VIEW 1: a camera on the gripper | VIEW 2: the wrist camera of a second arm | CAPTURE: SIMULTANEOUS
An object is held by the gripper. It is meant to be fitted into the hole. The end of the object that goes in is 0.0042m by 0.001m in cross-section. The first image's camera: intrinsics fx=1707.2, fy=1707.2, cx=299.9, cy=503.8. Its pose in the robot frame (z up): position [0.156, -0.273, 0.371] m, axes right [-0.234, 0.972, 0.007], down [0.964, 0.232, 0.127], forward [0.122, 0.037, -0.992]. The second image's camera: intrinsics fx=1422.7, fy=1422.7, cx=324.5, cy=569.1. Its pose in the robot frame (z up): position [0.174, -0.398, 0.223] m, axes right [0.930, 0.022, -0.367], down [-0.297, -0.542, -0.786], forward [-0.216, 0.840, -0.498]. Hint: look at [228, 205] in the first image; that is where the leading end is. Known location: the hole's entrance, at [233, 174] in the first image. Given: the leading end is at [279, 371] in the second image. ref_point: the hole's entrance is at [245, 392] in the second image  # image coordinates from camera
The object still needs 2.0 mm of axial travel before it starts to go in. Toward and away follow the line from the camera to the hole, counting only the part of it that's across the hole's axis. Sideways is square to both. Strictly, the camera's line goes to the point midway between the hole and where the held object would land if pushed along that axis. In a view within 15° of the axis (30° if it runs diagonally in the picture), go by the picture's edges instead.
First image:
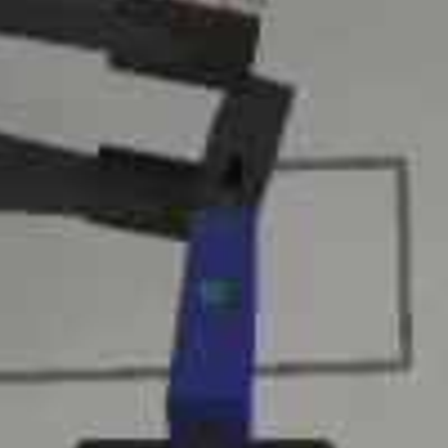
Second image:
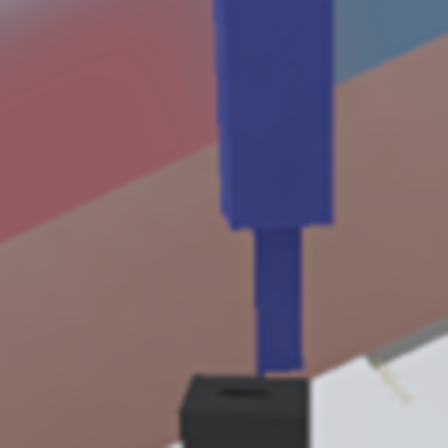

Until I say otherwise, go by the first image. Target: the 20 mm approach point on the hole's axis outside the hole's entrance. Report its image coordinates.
[211, 232]
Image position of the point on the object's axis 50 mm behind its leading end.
[212, 398]
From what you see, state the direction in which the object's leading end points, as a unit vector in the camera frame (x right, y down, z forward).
[-0.01, -0.49, 0.87]
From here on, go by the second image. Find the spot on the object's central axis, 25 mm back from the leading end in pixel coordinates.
[273, 77]
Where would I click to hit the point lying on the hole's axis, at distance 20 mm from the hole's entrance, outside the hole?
[236, 171]
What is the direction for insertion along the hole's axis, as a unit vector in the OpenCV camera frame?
[0.01, 0.84, 0.54]
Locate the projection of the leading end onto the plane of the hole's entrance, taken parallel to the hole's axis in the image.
[279, 391]
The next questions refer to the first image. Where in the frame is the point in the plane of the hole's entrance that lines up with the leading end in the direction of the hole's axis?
[230, 200]
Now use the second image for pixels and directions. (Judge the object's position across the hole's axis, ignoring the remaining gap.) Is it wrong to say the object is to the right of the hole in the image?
No
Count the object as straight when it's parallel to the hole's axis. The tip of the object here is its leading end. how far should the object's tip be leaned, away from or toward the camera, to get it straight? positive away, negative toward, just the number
+5.1°
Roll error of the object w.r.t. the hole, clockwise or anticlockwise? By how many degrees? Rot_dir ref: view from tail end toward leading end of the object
Can't tell exactly from this view: probably between 8.0° anticlockwise and 36.0° anticlockwise. A closer look or another angle would help.
